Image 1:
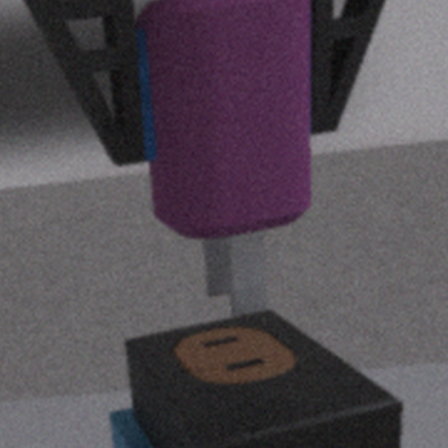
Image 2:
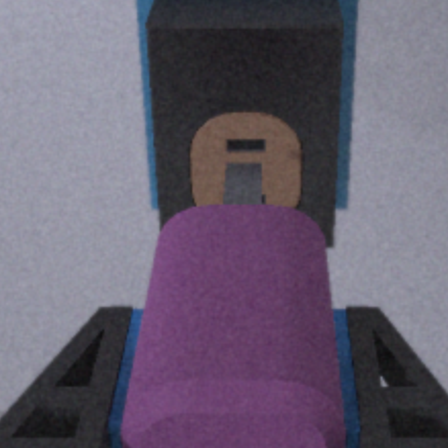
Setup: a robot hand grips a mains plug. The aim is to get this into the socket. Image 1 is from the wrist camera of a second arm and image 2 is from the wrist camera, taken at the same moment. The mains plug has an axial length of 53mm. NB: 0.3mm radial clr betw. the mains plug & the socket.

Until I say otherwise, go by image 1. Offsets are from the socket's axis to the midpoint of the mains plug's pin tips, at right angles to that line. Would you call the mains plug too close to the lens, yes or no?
Yes

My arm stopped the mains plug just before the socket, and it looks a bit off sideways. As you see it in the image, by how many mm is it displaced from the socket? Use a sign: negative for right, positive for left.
-1 mm

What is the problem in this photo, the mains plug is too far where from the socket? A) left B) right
B

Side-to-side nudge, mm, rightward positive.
-1 mm
